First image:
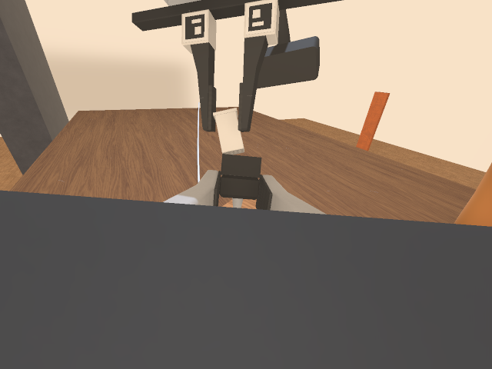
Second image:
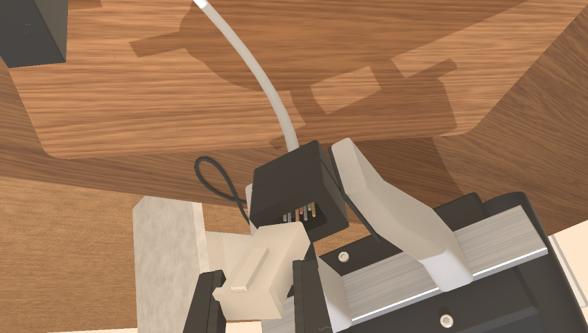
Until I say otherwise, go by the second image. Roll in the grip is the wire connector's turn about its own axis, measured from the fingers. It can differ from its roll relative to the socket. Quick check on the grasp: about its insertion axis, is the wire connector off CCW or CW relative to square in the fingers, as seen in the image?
CCW
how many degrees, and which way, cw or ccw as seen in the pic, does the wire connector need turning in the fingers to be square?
11.9° cw
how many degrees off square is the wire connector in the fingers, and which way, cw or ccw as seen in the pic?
11.9° ccw
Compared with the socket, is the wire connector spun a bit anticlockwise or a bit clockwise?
clockwise
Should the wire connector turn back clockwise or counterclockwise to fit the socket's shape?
counterclockwise
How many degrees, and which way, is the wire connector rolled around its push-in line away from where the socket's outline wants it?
7.3° clockwise.
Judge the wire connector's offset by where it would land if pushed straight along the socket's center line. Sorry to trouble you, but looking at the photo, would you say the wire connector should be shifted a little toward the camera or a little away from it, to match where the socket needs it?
toward
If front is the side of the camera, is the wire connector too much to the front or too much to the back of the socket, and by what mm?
Too much to the back, 2 mm.
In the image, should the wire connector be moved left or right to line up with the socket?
Right
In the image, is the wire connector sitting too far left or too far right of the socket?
Left
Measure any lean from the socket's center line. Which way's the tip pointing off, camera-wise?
Away from the camera.
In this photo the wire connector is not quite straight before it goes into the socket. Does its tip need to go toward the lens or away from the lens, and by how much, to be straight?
Toward the lens, 2.7°
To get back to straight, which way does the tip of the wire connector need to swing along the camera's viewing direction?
Toward the camera
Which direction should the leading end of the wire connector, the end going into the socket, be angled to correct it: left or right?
left
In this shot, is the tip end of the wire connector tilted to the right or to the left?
It's tilted to the right.
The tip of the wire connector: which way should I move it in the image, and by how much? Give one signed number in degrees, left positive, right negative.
19.1°
